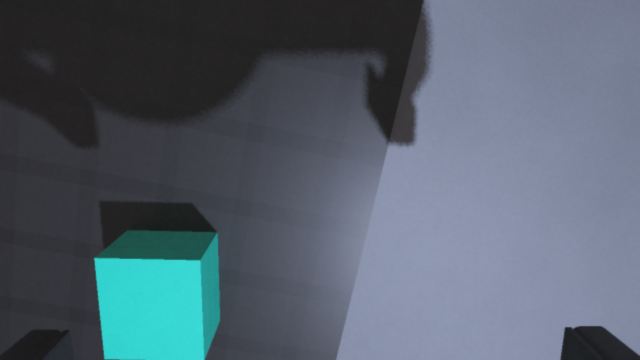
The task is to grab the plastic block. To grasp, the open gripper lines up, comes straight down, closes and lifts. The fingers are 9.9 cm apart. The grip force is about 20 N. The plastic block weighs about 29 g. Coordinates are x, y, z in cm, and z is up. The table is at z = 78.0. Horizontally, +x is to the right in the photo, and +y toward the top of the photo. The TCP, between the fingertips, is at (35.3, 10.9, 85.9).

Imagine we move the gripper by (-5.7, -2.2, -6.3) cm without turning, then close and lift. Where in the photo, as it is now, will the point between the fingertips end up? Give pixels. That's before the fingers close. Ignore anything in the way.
(156, 301)

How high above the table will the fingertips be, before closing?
1.6 cm

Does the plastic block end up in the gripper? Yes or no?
Yes

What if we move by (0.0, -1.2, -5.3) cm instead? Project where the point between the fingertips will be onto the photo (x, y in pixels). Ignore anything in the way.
(317, 287)
